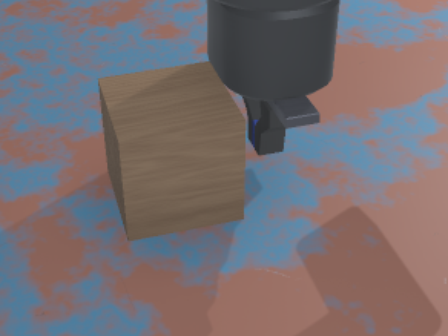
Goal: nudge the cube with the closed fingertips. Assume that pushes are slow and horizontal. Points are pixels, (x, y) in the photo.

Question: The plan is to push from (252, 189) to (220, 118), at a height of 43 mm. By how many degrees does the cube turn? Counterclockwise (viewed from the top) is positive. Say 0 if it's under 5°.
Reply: 41

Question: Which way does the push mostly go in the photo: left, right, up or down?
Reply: up
